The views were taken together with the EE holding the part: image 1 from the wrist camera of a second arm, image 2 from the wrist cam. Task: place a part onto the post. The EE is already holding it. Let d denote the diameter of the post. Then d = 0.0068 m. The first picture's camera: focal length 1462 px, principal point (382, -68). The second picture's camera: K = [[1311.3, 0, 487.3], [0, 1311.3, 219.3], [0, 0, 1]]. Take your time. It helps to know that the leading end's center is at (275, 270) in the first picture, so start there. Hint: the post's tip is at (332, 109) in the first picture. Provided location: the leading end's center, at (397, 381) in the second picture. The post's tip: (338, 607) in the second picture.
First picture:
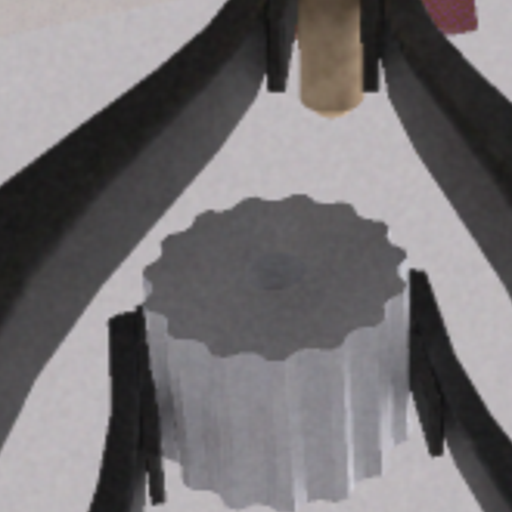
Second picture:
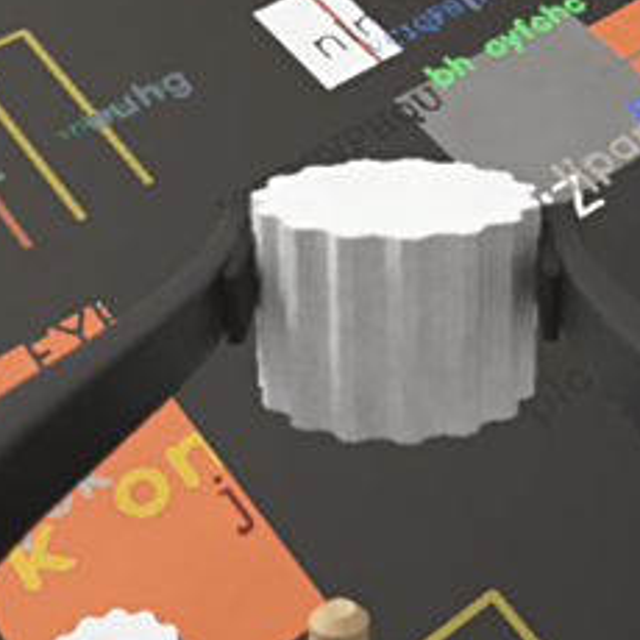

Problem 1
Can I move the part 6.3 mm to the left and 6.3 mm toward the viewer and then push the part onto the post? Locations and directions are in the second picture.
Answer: Yes. It's already straight, so go ahead.
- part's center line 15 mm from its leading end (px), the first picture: (282, 370)
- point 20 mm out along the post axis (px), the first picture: (334, 261)
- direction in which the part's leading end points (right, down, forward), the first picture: [-0.02, -0.91, -0.41]
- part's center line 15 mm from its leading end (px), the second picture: (397, 256)
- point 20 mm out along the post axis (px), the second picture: (340, 449)
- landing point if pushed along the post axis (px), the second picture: (393, 576)
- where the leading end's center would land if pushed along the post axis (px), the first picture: (268, 83)
